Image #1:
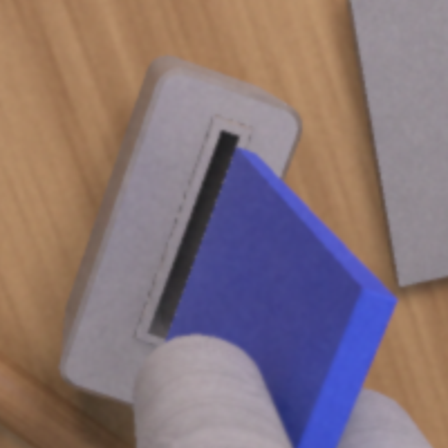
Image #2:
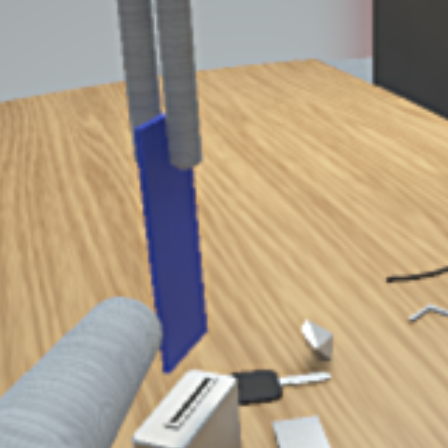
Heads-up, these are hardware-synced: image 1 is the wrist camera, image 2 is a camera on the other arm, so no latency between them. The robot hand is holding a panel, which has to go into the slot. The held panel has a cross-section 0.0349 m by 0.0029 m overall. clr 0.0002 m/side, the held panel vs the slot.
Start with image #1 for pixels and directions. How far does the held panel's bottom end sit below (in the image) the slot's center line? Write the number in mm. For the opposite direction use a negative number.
0

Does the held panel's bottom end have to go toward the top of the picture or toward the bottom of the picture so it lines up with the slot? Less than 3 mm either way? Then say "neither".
neither
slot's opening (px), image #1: (192, 236)
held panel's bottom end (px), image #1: (204, 263)
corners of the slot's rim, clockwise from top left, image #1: (221, 129), (240, 136), (165, 339), (147, 333)
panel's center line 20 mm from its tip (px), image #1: (215, 292)
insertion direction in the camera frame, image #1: [-0.01, -0.30, 0.95]
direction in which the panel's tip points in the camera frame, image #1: [-0.01, -0.30, 0.95]
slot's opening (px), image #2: (191, 399)
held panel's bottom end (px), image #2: (186, 351)
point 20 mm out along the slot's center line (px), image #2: (187, 358)
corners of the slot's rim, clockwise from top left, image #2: (206, 376), (212, 378), (176, 423), (169, 421)
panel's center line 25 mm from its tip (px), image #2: (180, 297)
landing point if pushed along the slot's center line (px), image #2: (191, 399)
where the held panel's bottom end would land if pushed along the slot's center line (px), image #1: (193, 236)
